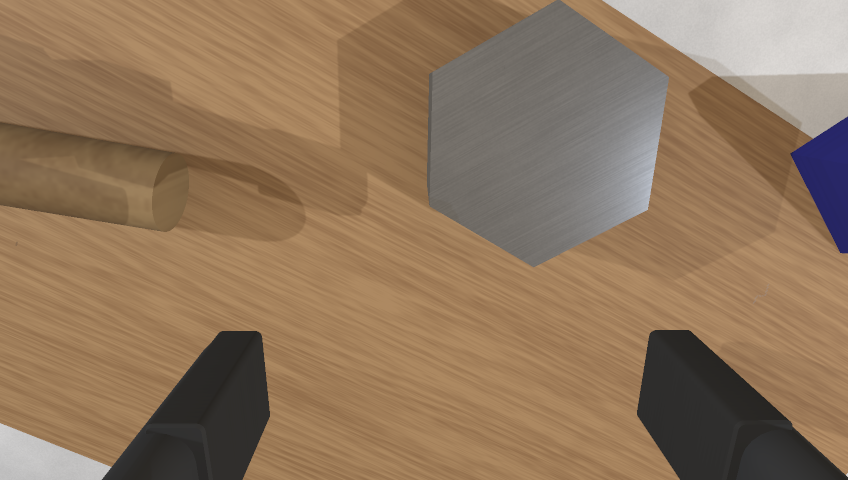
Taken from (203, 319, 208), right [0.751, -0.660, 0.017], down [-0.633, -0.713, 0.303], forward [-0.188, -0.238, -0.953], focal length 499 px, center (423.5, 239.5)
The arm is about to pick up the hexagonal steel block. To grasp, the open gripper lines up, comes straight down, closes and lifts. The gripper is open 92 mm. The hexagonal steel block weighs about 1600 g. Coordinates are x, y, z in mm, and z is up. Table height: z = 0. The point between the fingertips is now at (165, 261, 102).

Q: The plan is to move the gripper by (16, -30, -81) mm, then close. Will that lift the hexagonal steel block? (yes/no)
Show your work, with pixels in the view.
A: Open fingertips: (405, 287) and (629, 287)
Their height above the table: 21 mm
Way in: clear.
Between the pads: nothing. They close 5 mm to the side of it.
Answer: no

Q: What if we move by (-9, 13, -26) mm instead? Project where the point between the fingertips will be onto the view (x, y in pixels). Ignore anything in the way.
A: (396, 312)

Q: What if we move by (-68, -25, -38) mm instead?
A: (346, 472)

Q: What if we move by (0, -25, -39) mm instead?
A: (494, 356)

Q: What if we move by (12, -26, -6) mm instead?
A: (551, 397)
